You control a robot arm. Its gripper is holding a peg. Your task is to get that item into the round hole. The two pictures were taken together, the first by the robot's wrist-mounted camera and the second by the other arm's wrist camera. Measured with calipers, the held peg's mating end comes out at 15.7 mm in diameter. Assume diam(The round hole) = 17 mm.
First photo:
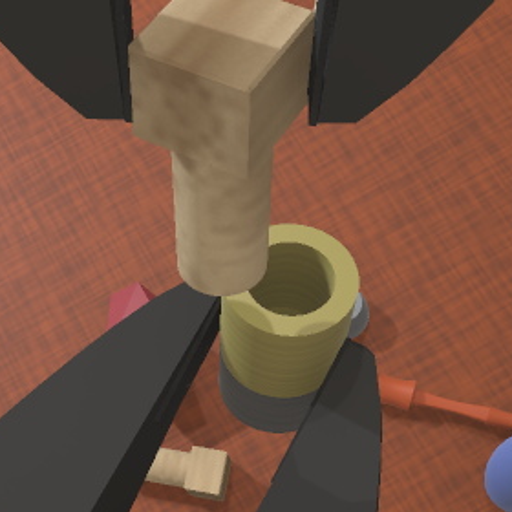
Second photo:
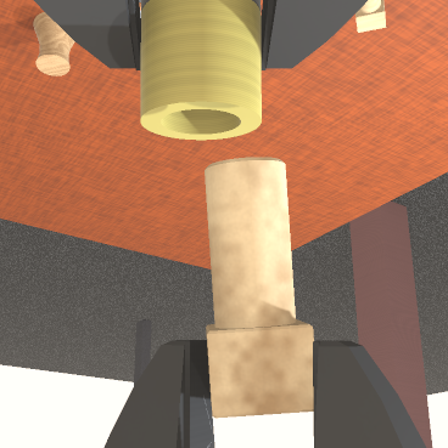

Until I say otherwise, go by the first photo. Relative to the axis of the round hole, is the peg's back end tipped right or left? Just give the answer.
left

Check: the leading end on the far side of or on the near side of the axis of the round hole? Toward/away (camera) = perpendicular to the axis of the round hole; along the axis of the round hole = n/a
near side

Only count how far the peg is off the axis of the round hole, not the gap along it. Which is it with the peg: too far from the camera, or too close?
Too close to the camera, 7 mm.

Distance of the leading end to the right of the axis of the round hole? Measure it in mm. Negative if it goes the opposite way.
-12

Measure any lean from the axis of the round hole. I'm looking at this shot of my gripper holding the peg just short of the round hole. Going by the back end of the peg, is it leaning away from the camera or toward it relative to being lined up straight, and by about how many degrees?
Away from the camera, 6°

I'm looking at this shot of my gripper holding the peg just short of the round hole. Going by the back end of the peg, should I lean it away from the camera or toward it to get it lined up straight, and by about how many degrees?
Toward the camera, 6°

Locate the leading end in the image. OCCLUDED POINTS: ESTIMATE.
[222, 264]

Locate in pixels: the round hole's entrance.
[290, 278]

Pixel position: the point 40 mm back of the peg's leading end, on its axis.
[222, 71]

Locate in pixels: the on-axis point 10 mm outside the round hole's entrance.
[295, 245]

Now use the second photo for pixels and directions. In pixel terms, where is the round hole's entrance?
[200, 122]

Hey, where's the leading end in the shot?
[244, 164]

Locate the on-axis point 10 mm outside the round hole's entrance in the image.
[200, 168]

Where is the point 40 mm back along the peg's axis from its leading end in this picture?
[258, 369]

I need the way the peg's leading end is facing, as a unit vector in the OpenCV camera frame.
[-0.07, -1.00, 0.00]

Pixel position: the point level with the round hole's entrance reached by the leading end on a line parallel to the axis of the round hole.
[244, 103]

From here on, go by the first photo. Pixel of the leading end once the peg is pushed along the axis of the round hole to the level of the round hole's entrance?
[221, 303]

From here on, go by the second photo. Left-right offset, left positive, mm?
-9 mm

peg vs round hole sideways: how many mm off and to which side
9 mm, right
